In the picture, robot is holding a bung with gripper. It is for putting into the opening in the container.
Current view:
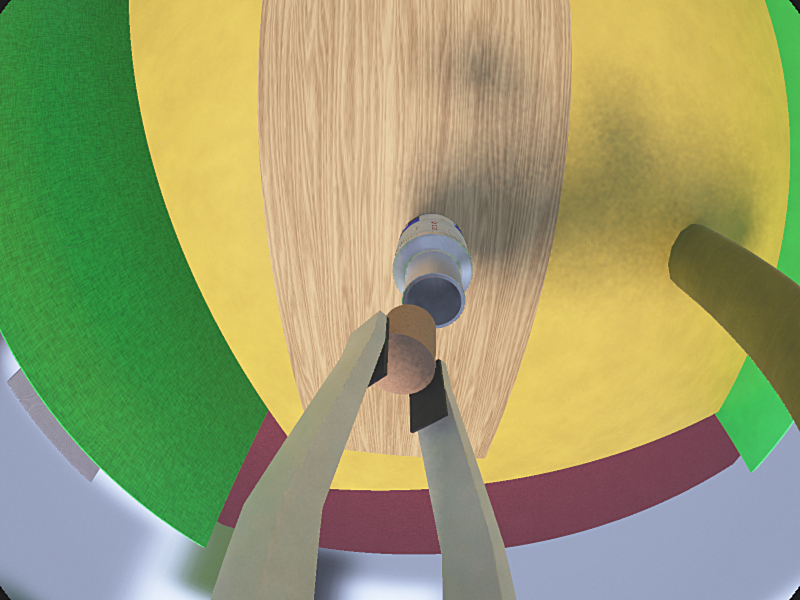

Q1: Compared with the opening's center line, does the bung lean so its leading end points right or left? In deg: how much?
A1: 5° right

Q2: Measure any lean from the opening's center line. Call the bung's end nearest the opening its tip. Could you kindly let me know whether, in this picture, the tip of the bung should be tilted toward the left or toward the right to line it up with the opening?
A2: The tip should be tilted toward the left.

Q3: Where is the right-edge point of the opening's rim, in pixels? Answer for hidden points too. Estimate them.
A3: [461, 303]

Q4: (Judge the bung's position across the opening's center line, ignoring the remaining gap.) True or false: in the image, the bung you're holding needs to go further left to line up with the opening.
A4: False

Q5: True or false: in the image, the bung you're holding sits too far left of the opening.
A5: True

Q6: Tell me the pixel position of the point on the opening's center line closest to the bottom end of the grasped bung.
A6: [434, 317]

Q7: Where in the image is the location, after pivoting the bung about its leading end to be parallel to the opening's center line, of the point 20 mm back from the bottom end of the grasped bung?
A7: [407, 353]

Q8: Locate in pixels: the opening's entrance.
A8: [433, 302]

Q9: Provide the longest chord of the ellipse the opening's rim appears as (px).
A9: 55

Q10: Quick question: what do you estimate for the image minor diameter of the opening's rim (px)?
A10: 48

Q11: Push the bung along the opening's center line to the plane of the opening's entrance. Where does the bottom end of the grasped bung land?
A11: [411, 313]

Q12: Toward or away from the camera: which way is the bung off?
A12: Away from the camera

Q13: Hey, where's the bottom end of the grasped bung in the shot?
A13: [409, 328]

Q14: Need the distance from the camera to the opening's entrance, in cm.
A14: 16.6 cm

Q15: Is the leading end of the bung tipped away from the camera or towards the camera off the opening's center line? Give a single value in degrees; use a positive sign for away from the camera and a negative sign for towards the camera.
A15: 6

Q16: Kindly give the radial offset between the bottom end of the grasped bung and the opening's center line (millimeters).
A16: 14.2
